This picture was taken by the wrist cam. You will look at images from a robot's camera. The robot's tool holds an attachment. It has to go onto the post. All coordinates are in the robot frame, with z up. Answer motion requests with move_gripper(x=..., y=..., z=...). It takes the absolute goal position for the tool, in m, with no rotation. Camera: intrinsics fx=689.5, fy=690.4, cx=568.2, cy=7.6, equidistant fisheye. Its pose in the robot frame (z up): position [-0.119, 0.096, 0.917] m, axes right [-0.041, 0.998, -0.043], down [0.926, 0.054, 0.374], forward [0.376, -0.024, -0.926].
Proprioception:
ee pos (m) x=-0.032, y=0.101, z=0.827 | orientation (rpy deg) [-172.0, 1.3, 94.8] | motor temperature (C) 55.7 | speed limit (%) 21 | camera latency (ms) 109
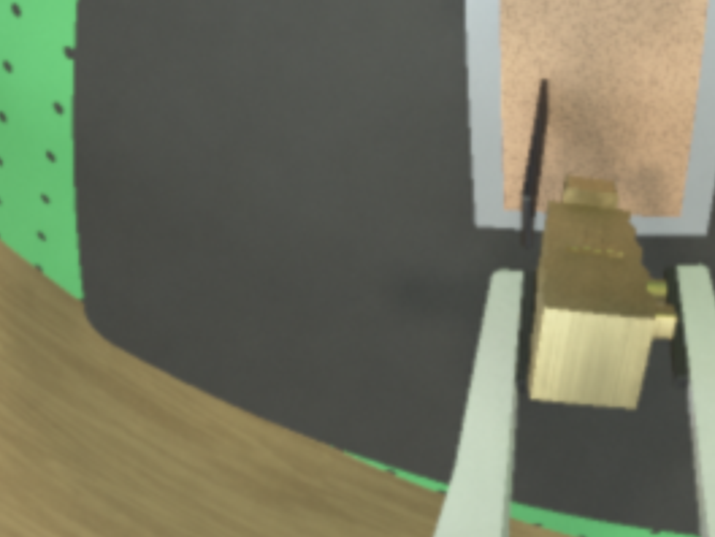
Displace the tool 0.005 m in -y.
move_gripper(x=-0.032, y=0.096, z=0.827)
